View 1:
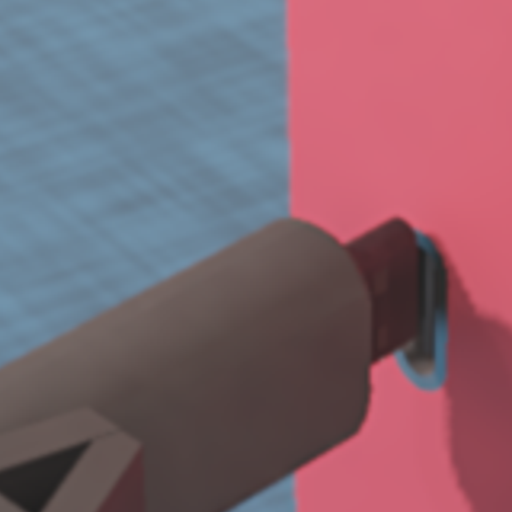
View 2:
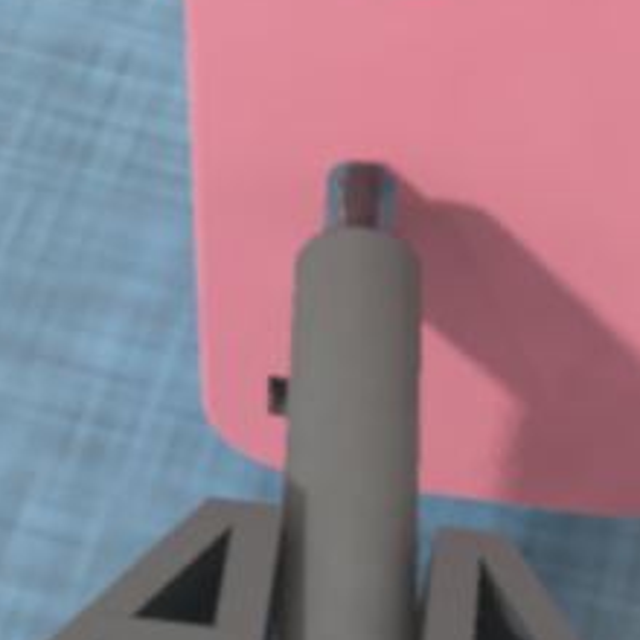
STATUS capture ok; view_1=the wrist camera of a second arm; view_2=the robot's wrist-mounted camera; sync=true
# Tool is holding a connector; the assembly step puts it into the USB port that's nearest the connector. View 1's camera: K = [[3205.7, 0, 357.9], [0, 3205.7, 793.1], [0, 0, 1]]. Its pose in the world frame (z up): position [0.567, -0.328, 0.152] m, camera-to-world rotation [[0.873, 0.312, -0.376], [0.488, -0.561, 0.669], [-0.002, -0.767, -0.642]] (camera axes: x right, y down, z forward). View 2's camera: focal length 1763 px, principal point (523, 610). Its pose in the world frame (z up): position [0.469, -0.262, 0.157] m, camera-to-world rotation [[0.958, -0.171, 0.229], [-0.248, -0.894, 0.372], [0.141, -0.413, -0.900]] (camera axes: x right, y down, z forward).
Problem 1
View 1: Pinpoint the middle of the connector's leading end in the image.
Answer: (404, 279)
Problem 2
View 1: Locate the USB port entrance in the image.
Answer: (419, 310)
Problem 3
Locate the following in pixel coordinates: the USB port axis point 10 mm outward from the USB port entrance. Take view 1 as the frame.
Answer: (289, 373)
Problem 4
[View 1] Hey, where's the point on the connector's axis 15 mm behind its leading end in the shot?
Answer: (219, 384)
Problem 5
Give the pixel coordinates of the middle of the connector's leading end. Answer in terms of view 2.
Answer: (359, 199)
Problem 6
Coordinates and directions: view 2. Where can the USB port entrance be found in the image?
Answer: (358, 208)
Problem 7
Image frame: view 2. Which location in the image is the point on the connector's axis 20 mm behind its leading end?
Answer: (351, 450)
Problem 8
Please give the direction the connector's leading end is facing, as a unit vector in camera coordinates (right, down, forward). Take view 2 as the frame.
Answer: [-0.01, -0.91, 0.41]
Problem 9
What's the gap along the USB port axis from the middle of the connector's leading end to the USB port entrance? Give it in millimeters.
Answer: 1.2 mm
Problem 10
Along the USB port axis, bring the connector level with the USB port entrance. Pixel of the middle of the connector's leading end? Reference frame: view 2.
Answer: (361, 185)
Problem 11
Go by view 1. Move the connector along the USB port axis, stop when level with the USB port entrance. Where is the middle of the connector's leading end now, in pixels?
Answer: (420, 272)
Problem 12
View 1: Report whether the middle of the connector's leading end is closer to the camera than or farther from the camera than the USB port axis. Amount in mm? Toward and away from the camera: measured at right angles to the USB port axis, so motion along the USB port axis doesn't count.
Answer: 1.7 mm closer
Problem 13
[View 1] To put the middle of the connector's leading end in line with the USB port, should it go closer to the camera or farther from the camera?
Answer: farther
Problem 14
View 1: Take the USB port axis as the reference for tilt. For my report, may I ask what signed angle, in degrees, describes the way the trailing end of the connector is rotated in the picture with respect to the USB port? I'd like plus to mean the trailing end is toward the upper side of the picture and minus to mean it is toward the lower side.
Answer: -3°
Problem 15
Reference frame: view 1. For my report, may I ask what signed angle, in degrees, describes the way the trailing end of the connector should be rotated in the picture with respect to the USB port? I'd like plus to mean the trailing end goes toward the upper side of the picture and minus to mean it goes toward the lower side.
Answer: +3°
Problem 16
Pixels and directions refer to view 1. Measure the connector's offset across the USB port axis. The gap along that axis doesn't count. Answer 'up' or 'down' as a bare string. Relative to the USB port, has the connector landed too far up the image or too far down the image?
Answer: up
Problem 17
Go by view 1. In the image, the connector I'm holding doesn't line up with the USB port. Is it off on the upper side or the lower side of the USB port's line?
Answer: upper
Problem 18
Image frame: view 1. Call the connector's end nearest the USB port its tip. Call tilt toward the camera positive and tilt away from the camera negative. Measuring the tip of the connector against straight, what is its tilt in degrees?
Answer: -4°
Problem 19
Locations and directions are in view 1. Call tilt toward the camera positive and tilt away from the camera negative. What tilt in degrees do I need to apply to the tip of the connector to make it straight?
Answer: +4°
